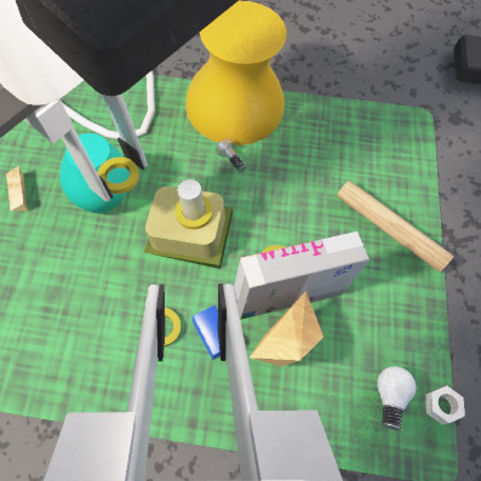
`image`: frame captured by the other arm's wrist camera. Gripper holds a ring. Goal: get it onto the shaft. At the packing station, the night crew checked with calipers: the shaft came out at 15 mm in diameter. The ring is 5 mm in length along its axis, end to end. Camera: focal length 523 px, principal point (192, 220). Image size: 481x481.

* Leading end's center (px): (118, 177)

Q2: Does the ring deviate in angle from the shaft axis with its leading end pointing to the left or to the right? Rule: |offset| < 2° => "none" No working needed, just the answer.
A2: Left

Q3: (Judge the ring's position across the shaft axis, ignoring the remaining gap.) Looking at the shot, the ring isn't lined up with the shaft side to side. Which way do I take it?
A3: Right

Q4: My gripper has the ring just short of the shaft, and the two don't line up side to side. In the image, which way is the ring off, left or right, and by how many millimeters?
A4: Left, 40.6 mm
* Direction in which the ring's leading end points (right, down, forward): [0.04, 0.53, 0.85]
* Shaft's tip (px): (189, 189)
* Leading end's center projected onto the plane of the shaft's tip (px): (122, 185)

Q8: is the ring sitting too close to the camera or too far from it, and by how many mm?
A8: too far from the camera, 18.3 mm

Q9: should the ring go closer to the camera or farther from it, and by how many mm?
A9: closer to the camera, 18.3 mm
